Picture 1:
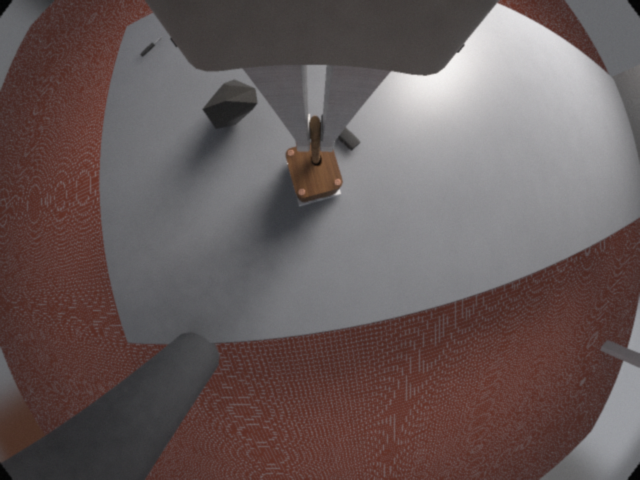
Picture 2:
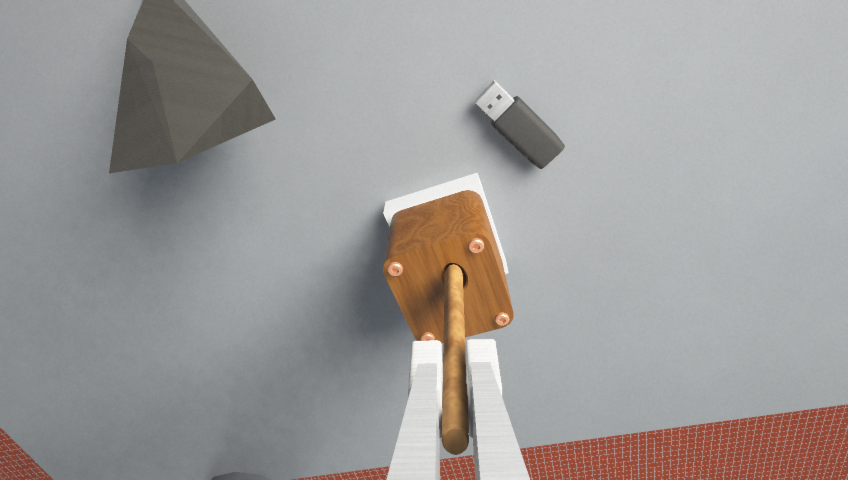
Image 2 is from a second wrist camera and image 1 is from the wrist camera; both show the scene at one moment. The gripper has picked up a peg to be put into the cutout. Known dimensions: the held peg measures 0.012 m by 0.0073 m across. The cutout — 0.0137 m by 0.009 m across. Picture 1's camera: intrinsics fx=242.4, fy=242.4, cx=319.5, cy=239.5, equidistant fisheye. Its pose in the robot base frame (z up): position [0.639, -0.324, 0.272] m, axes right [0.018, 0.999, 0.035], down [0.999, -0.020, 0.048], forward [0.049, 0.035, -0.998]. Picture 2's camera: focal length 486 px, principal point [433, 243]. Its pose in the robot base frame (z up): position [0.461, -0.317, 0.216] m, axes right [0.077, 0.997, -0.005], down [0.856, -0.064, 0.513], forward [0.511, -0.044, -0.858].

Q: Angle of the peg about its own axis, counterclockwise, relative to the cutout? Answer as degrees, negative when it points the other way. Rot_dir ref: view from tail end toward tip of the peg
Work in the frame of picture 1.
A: -17

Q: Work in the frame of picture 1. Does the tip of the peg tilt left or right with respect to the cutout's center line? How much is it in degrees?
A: 1° right

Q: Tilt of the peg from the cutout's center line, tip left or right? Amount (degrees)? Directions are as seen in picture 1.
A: 1° right

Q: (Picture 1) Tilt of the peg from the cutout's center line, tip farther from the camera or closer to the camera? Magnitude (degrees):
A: 1° farther

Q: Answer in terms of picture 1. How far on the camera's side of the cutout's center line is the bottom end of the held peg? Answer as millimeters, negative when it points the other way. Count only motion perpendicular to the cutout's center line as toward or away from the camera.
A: -2

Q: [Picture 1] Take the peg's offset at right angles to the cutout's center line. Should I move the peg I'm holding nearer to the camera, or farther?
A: I should move it nearer.
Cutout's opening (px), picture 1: [316, 159]
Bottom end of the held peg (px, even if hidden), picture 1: [315, 157]
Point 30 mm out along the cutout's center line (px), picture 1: [317, 149]
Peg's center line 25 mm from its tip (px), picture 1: [315, 148]
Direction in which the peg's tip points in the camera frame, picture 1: [-0.01, -0.06, 1.00]
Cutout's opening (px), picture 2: [454, 277]
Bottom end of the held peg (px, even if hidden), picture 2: [453, 276]
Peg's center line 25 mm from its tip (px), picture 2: [454, 316]
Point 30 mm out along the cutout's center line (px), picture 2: [457, 326]
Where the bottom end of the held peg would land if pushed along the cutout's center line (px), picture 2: [453, 274]
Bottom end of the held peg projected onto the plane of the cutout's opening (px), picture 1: [315, 157]
